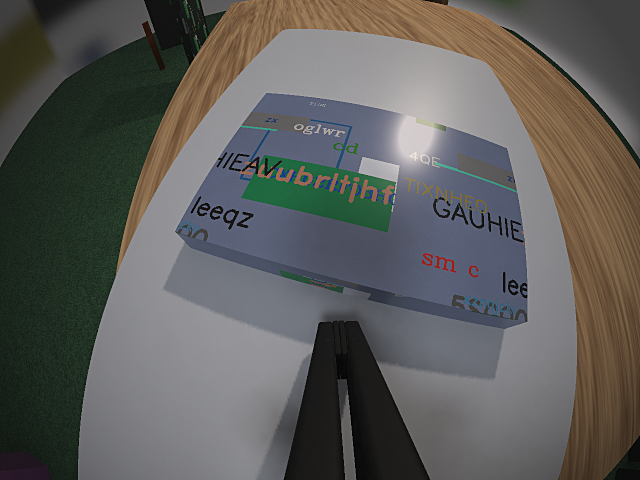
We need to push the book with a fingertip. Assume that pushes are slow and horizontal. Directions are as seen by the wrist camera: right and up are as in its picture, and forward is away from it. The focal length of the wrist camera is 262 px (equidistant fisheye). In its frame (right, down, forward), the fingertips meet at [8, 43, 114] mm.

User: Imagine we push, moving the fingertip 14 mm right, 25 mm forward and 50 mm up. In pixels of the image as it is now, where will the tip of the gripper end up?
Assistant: [362, 226]

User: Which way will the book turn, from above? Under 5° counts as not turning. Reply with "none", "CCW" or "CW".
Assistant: none
